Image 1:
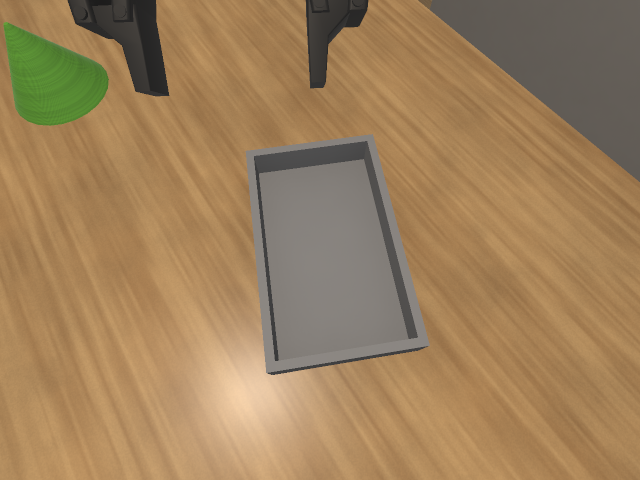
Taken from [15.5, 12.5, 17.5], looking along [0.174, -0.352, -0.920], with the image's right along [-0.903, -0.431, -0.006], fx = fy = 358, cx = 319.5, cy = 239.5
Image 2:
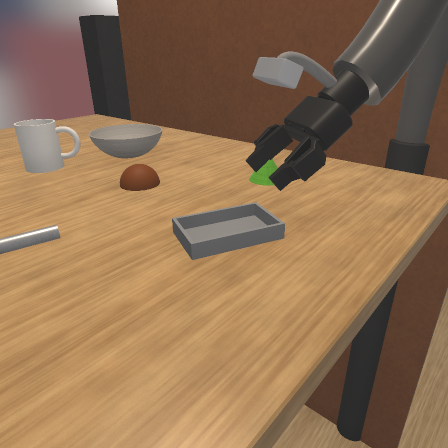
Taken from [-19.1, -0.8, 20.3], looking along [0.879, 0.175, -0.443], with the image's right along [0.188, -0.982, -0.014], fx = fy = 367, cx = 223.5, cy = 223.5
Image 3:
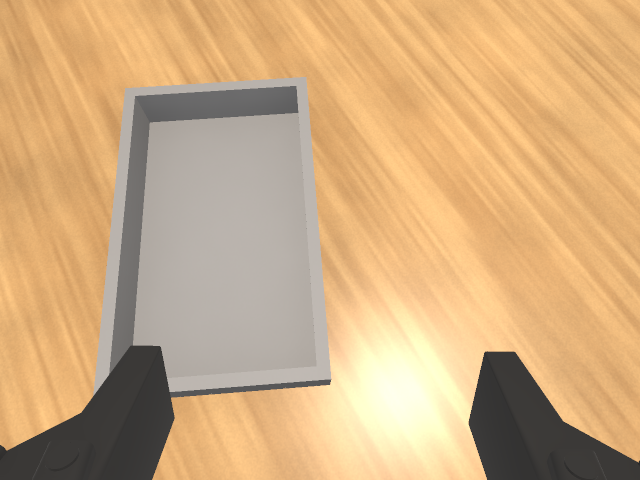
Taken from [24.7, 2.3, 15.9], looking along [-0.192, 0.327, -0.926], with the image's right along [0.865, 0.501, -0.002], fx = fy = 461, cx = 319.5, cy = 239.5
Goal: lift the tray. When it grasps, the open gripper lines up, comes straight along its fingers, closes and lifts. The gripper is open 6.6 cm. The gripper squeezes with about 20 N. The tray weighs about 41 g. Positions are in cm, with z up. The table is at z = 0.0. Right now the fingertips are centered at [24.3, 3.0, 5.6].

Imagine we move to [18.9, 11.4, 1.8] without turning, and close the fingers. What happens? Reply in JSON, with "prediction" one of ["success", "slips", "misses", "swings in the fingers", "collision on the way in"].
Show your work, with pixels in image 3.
Open fingertips: [220, 113] and [397, 115]
Their height above the table: 1.8 cm
Way in: clear.
The fingers overlap it by 1.4 cm from their tips.
Width at the pads: 0.4 cm
Once gripped, the pads press on it head-on.
Weight: about 41 g
Center of mass: [222, 230]
The pads can hold that.
Answer: {"prediction": "success"}

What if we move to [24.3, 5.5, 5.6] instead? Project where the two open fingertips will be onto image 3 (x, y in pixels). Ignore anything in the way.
[234, 285] and [518, 289]

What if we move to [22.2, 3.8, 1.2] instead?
[172, 339] and [380, 343]

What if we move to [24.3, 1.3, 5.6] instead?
[116, 461] and [442, 467]
